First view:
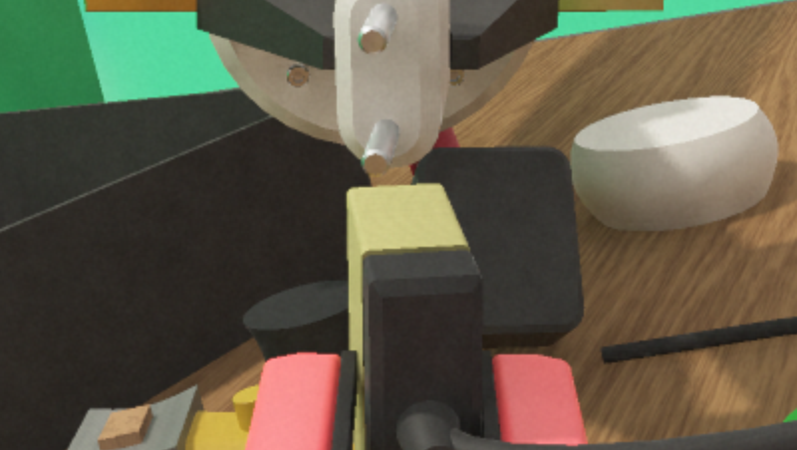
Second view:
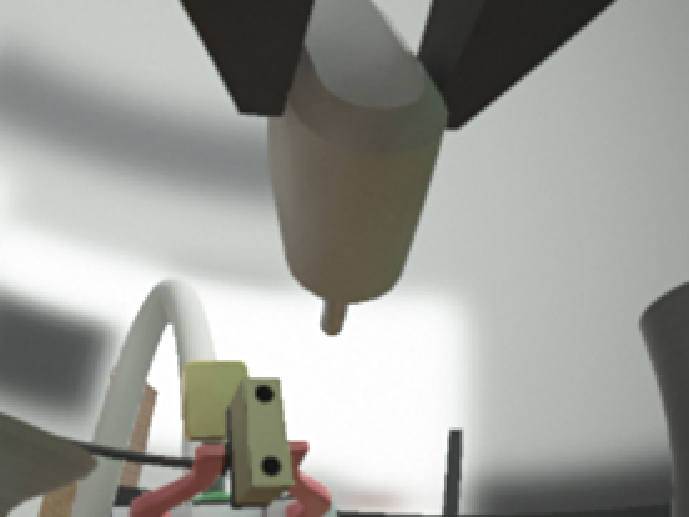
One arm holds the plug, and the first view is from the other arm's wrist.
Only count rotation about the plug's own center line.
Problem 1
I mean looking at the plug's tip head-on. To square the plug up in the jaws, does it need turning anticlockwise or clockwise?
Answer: Clockwise
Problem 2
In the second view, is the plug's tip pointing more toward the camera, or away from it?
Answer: Away
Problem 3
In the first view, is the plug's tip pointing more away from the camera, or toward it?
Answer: Toward
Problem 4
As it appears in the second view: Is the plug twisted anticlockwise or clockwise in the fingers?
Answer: Clockwise
